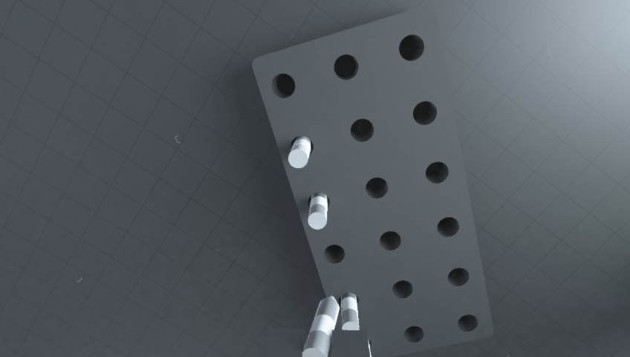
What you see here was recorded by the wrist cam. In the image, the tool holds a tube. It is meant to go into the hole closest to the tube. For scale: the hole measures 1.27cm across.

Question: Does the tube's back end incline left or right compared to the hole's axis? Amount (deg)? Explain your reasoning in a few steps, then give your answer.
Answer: Tip at [331, 298]
30 mm back along its center line: [320, 334]
If it were straight, that would be at [331, 340]
The difference has a component of 10.8 px left
At about 2.4 px/mm, that's 10.8 / 2.4 = 4.5 mm
Its back end leans asin(4.5 / 30) = 9° that way, so its tip points right
Answer: Left, 9°

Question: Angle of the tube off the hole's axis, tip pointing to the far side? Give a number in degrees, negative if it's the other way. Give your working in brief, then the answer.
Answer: If it were straight, the tube would be seen about 35° from end-on
It's seen about 30° from end-on
Its back end leans 35 - 30 = 5° to the near side, so its tip points to the far side
Answer: 5
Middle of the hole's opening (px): [334, 254]
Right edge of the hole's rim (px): [344, 254]
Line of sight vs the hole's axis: 29°
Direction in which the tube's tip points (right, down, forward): [0.19, -0.21, 0.96]
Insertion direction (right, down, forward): [0.04, -0.30, 0.95]
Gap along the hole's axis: 44.5 mm
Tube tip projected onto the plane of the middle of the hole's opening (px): [331, 253]
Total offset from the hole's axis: 1.7 mm
